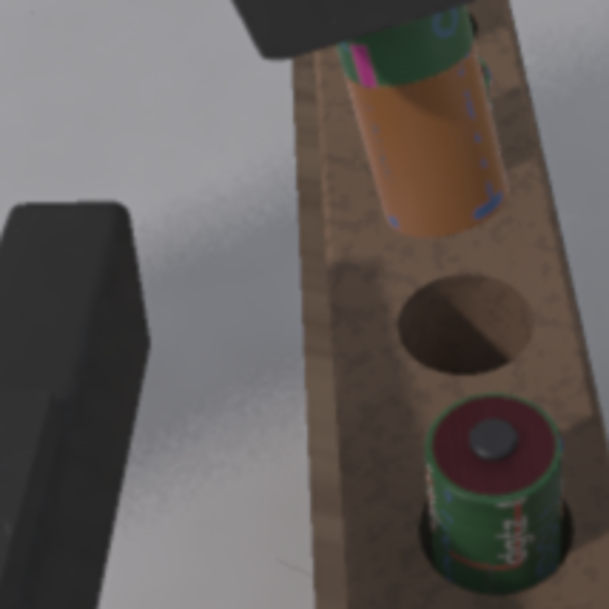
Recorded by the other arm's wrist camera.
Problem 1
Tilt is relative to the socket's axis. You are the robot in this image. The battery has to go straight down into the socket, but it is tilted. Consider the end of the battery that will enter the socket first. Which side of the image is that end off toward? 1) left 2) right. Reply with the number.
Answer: 2

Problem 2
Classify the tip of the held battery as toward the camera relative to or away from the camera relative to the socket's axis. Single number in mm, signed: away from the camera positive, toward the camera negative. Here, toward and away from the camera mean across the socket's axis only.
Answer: -2.6

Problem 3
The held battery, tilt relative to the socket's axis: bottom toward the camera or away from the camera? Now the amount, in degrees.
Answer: 12.5° toward

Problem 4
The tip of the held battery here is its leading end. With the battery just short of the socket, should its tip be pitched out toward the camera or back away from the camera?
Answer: Back away from the camera

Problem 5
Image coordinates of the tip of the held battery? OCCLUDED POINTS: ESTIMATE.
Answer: (447, 204)

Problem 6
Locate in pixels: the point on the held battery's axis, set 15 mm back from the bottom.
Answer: (417, 88)

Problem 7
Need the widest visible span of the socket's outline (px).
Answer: 137

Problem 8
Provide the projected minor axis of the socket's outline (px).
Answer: 101

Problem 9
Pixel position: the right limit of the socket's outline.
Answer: (534, 319)

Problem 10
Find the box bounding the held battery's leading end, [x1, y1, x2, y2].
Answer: [386, 171, 509, 240]

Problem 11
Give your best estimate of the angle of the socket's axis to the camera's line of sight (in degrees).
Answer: 42.0

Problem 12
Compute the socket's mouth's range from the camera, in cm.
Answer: 18.6 cm

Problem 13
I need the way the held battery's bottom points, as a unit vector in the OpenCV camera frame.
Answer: [0.24, 0.82, 0.52]

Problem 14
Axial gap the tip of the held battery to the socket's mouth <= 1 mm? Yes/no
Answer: no

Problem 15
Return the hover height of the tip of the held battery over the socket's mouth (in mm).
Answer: 23.0

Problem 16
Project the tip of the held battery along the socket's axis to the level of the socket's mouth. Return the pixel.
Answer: (455, 339)
